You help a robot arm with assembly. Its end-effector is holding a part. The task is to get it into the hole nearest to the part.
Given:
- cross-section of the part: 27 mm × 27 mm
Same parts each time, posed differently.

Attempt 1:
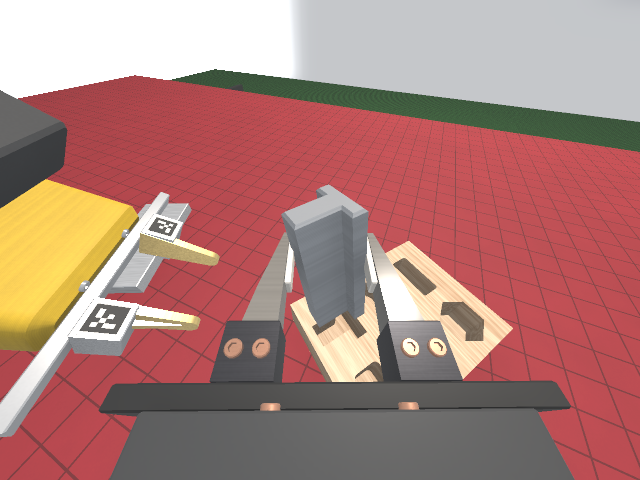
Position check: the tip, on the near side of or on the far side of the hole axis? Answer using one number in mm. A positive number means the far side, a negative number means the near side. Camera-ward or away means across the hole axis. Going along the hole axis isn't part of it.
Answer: 4.1
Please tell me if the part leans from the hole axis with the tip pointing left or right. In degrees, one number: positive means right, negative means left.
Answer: 9
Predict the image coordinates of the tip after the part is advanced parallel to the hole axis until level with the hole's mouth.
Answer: [332, 317]

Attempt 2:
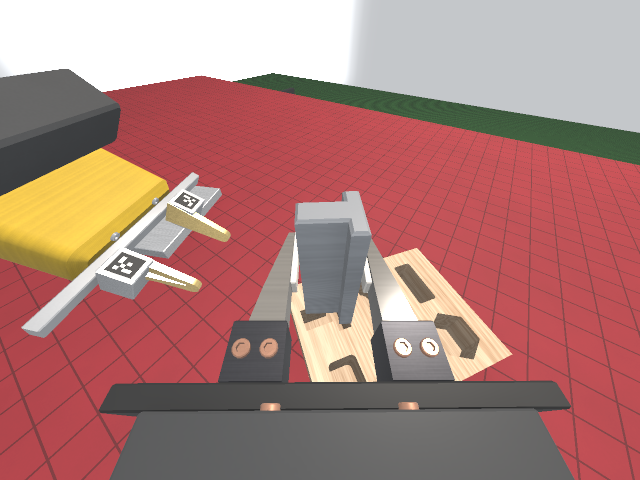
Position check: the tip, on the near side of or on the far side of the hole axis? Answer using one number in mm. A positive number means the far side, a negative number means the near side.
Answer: 1.1
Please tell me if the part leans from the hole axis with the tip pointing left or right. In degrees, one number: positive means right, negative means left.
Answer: 1
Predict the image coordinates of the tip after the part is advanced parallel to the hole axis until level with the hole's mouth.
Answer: [326, 312]

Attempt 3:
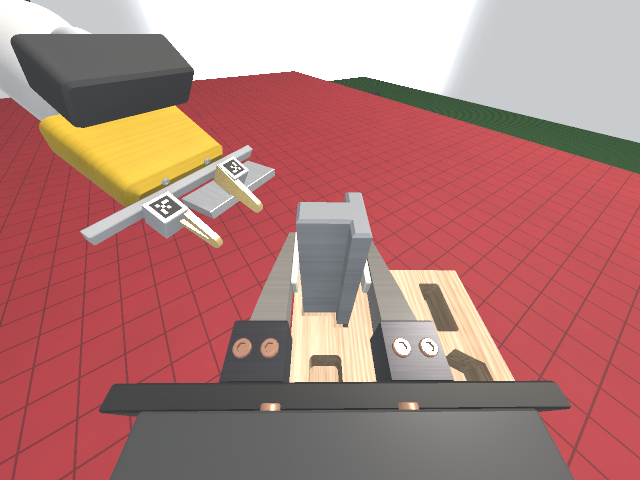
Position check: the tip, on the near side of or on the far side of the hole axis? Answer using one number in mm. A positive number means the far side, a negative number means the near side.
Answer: 0.4
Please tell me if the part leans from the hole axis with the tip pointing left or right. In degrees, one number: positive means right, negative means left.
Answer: 0
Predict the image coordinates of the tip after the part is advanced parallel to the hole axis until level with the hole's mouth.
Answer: [325, 304]

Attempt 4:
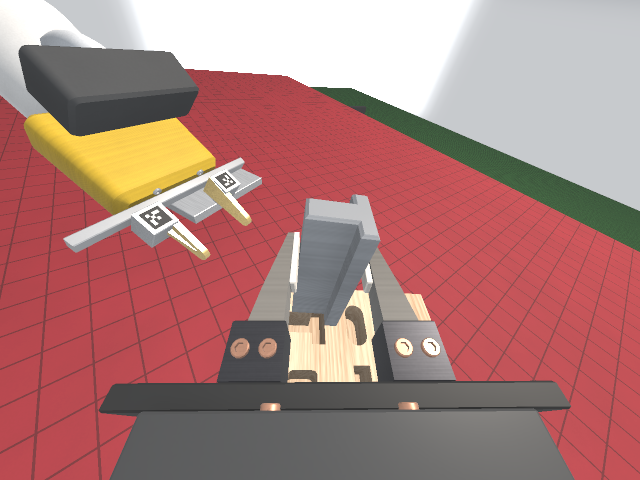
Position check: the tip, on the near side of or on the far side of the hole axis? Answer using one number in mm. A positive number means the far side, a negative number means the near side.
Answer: 3.4
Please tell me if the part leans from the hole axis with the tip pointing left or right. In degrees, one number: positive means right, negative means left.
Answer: 0
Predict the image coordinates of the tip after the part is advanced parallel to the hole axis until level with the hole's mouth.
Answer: [309, 318]

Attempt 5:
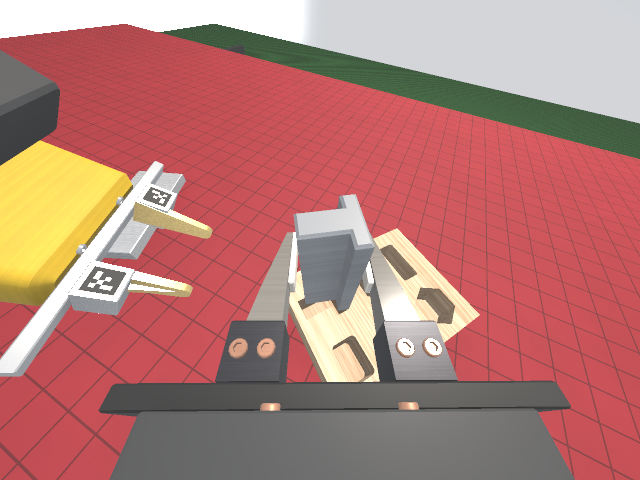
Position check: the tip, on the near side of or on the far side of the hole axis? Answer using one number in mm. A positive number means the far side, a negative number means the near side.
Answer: 2.3
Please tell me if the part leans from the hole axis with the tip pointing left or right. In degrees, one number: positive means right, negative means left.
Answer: 3
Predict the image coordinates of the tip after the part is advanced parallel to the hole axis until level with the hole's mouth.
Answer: [323, 298]

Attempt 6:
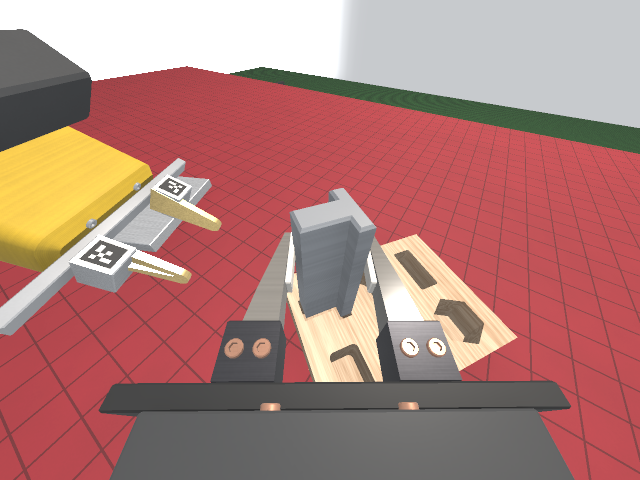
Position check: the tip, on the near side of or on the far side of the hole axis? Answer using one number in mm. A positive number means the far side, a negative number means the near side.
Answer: 0.3
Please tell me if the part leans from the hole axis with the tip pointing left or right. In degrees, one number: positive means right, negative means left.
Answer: 0
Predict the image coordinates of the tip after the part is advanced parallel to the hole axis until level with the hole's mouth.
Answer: [322, 302]

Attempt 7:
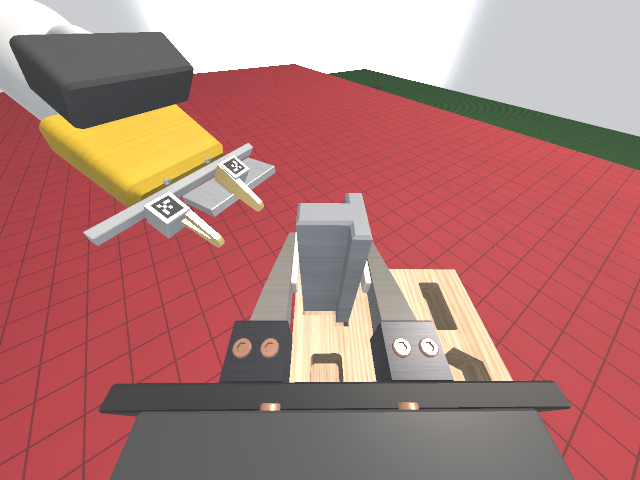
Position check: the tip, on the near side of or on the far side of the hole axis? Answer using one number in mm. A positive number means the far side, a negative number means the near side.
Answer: 0.0
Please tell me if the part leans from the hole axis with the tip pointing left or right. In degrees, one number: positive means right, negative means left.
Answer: 0
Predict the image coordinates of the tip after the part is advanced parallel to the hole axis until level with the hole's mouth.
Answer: [324, 304]

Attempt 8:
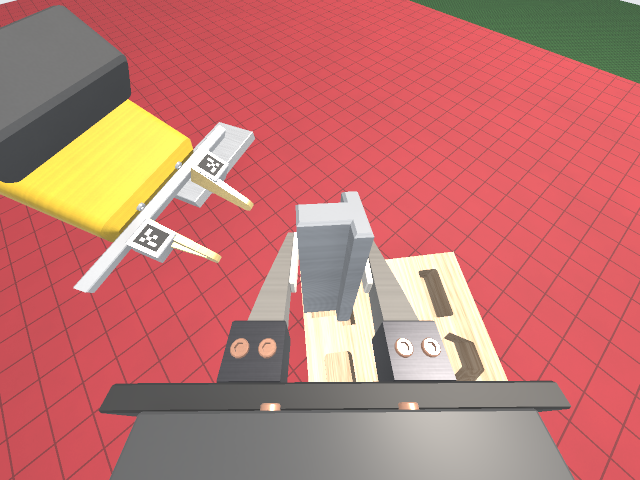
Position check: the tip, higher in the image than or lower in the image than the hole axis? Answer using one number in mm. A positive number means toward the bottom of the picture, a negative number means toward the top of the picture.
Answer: 0.2
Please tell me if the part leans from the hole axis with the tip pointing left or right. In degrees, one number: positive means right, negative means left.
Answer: -2
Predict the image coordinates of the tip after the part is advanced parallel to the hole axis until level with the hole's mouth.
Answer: [324, 305]
